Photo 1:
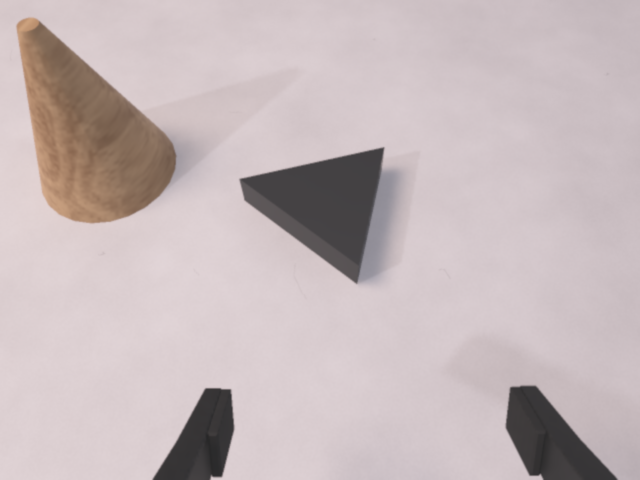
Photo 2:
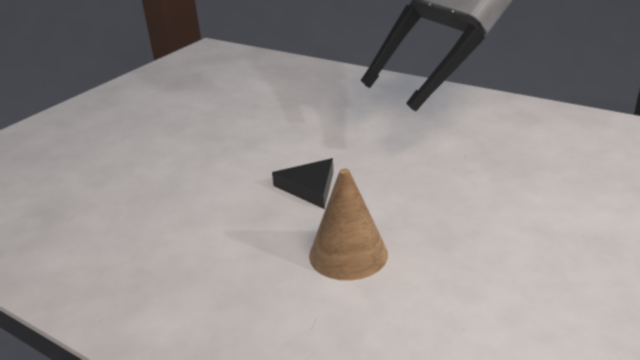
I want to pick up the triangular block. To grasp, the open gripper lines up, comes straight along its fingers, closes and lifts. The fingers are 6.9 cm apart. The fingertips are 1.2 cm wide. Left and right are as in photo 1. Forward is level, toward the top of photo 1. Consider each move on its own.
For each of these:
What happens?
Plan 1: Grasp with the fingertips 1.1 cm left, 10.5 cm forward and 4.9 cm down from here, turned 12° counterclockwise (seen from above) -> It slips out of the fingers as they lift.
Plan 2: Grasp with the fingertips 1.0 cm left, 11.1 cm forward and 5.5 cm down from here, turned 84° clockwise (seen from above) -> The body of the gripper hits the wooden cone on the way in.
